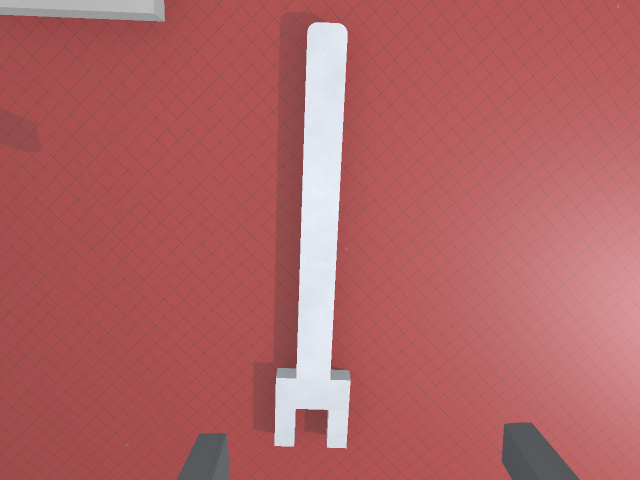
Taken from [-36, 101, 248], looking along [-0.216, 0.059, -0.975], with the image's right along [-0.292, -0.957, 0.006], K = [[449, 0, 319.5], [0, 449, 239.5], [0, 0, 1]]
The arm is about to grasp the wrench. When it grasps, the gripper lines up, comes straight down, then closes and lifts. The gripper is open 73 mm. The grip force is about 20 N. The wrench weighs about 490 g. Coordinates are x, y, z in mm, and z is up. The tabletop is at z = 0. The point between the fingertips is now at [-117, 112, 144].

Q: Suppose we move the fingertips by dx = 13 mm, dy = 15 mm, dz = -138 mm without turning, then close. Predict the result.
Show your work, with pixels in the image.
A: Open fingertips: [242, 271] and [372, 267]
Their height above the table: 6 mm
Way in: clear.
The fingers overlap it by 5 mm from their tips.
Width at the pads: 20 mm
Once gripped, the pads press on it head-on.
Weight: about 490 g
Center of mass: [317, 274], 3 mm horizontally from the middle of where it's gripped
The pads can hold that.
Answer: It's held firmly, and lifts cleanly.

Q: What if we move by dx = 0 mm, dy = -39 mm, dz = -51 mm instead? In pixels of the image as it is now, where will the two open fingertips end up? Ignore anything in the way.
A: [353, 331] and [550, 324]

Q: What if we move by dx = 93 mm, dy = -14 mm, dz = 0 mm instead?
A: [145, 87] and [477, 75]
